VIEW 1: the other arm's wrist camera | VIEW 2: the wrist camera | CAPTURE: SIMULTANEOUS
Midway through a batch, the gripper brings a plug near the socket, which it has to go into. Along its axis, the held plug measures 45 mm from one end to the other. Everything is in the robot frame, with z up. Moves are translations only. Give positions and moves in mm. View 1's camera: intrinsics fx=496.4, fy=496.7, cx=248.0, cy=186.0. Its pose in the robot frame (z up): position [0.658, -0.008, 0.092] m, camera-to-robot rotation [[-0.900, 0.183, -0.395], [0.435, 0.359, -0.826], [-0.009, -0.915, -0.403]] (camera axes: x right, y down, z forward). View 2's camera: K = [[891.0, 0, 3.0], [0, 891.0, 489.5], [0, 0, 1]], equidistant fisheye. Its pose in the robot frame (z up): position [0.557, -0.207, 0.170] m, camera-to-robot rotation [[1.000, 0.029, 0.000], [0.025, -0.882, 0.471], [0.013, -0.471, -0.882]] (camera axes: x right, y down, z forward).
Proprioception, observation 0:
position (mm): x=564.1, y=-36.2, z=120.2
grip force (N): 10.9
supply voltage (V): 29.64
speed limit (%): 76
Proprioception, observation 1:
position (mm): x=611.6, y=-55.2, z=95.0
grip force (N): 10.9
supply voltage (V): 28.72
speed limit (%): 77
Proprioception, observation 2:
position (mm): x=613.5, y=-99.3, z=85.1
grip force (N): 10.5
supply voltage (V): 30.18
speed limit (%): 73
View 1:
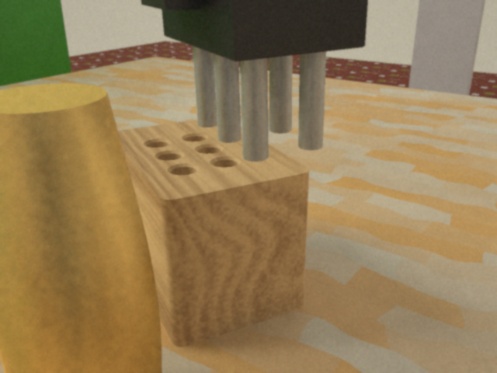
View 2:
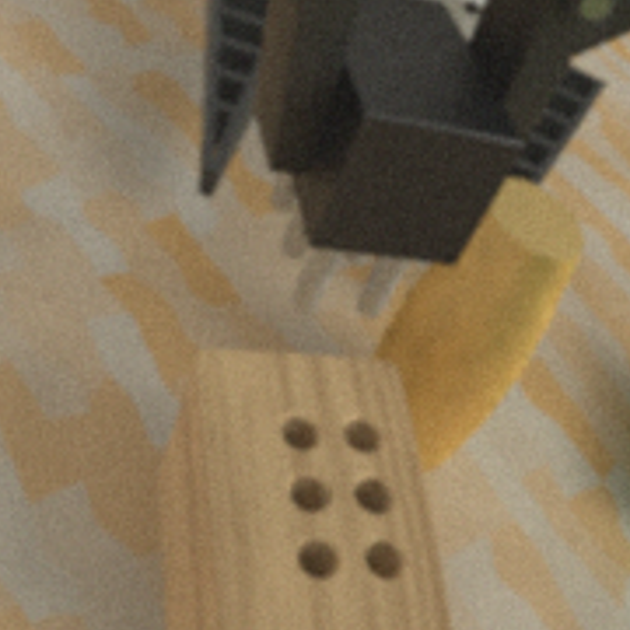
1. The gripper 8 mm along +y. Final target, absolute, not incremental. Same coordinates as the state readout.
x=613.5, y=-91.3, z=85.1
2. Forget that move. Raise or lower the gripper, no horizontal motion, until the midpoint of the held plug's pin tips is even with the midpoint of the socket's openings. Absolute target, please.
x=613.5, y=-99.3, z=68.8
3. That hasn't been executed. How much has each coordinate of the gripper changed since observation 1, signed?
x=1.9, y=-44.1, z=-9.9
